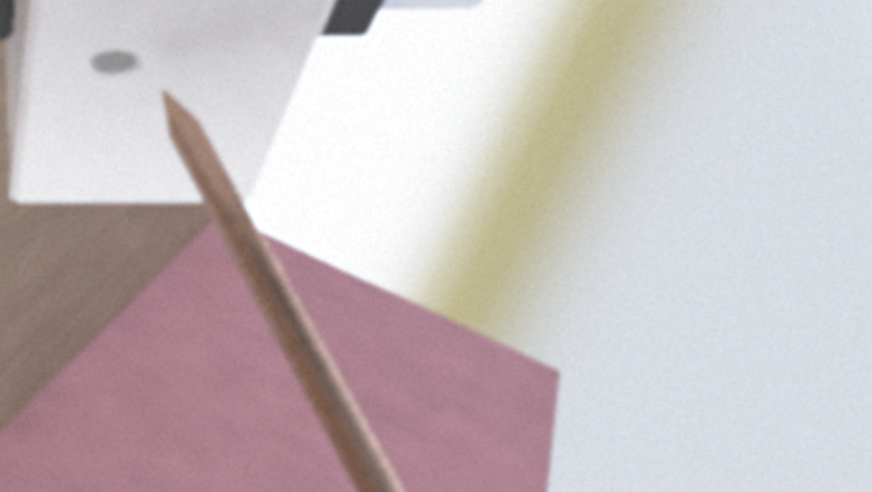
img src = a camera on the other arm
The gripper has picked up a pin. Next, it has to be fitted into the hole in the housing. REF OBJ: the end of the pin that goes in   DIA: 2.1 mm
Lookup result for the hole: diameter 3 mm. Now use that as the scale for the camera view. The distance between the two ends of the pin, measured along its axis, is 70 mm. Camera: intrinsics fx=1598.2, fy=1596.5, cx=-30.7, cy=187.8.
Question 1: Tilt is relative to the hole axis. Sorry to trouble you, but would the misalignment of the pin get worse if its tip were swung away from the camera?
Yes
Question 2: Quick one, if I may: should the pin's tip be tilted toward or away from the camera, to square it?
Toward
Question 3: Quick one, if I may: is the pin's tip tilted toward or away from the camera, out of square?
Away
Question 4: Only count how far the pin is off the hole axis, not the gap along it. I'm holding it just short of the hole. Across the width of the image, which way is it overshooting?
To the right.
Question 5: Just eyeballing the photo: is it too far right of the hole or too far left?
It's too far right.
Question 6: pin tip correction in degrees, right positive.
20
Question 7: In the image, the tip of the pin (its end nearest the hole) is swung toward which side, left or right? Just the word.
left
